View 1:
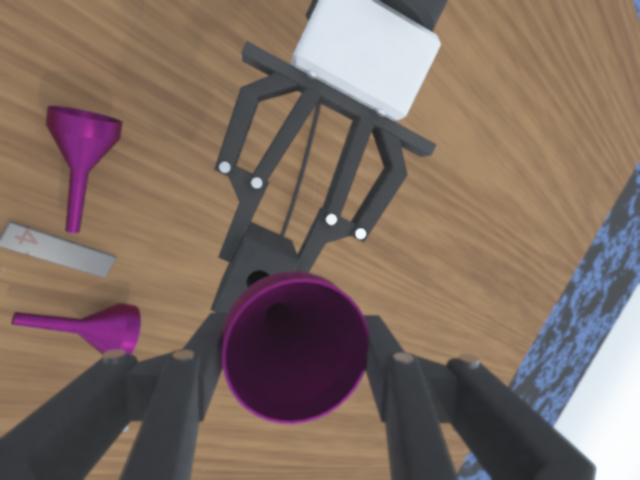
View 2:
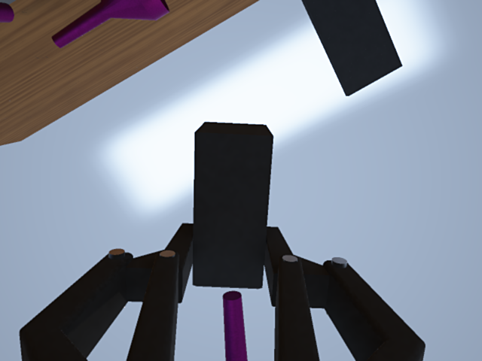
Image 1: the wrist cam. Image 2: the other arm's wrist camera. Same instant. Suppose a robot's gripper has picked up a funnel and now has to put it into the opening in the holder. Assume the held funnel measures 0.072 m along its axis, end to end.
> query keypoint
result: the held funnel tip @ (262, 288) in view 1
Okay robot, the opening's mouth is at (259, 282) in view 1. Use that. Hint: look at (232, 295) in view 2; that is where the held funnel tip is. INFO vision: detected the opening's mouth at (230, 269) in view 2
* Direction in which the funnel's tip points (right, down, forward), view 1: [-0.25, -0.13, 0.96]
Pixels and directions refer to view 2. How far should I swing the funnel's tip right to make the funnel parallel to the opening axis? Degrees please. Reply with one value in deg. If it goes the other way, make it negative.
6.2
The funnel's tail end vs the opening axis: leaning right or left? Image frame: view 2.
Right
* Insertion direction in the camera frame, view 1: [-0.12, -0.17, 0.98]
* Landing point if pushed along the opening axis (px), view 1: (262, 281)
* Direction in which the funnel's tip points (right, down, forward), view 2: [-0.06, -0.98, -0.18]
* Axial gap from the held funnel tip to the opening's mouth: 11.8 mm
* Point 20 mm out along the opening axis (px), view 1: (258, 295)
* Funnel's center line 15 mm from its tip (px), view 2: (234, 327)
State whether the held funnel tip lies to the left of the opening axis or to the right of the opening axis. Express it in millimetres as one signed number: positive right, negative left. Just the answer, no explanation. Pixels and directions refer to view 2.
1.1
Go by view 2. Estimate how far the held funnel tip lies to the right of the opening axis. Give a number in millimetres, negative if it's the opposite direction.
1.1
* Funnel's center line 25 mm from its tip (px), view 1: (272, 304)
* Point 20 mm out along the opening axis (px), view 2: (228, 310)
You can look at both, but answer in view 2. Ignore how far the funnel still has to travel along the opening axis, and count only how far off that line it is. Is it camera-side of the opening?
Yes.
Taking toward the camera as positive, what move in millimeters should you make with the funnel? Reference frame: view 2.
-1.2 mm
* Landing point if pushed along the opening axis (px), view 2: (233, 270)
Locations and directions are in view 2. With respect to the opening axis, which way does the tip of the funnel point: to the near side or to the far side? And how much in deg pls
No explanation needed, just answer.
5.0° to the far side
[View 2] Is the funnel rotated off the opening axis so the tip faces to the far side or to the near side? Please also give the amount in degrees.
5.0° to the far side
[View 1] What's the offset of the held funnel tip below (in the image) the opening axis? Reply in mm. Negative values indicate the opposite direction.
-0.6
